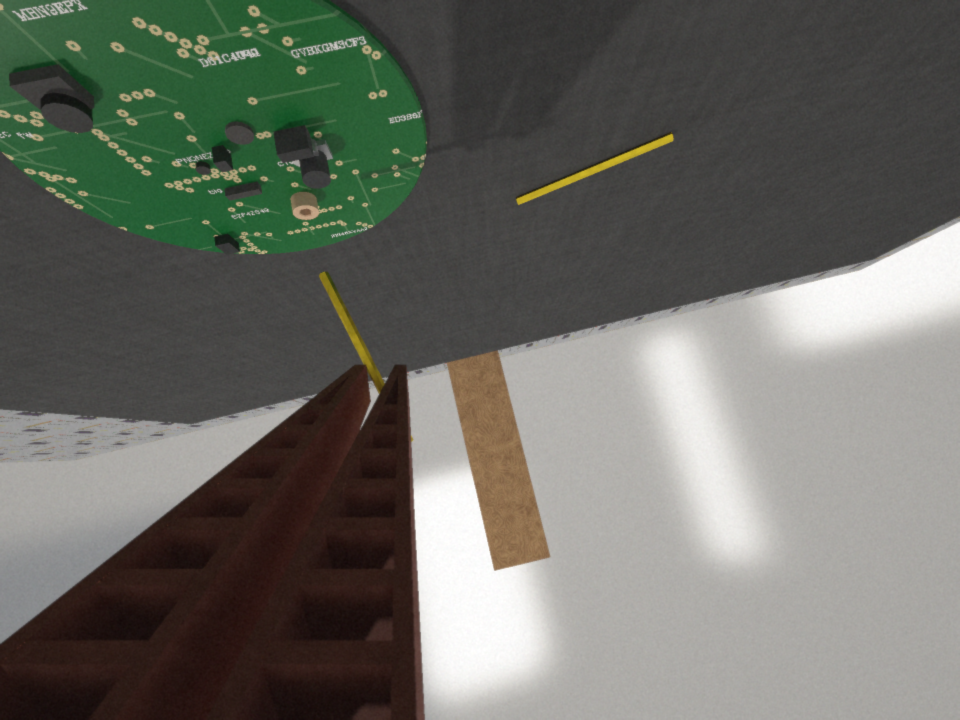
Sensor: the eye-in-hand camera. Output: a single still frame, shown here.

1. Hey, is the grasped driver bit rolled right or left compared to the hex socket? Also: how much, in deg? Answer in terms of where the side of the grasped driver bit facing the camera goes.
Unclear from this view: somewhere between 13° left and 27° right. I'd look again from closer, or from another side.

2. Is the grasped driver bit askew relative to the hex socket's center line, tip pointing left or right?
Left

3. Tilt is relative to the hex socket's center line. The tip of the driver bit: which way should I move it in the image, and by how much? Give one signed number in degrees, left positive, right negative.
-16°

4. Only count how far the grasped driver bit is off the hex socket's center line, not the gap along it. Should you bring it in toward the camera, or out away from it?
In toward the camera

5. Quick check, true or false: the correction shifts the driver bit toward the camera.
True

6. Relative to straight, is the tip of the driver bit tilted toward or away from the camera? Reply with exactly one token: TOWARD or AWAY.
TOWARD

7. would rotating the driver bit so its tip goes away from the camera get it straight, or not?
yes

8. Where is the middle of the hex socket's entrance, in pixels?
(306, 212)

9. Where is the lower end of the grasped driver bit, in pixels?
(323, 273)

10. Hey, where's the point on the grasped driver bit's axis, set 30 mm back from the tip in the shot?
(366, 359)

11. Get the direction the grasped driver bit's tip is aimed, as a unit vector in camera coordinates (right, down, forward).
[-0.45, -0.89, 0.00]

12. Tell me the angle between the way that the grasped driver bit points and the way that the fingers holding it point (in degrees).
68°

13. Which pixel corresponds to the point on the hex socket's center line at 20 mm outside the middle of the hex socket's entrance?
(315, 269)

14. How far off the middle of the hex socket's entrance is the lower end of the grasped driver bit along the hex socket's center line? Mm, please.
20.9 mm

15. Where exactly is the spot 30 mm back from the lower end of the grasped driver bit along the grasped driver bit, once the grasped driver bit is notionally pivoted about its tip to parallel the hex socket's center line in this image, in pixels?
(339, 365)
